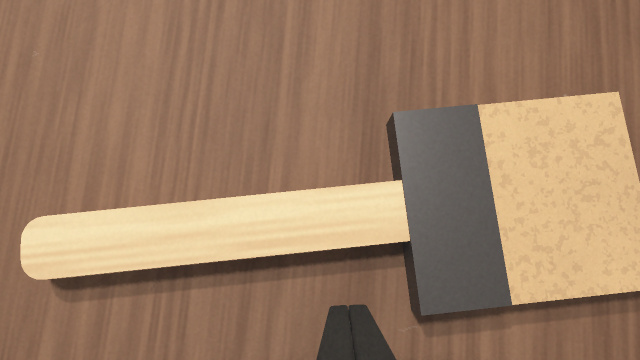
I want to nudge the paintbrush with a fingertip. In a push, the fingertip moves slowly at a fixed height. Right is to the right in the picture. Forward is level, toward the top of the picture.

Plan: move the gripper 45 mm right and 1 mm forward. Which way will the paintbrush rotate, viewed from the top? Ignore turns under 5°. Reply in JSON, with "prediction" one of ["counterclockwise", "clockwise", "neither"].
{"prediction": "counterclockwise"}
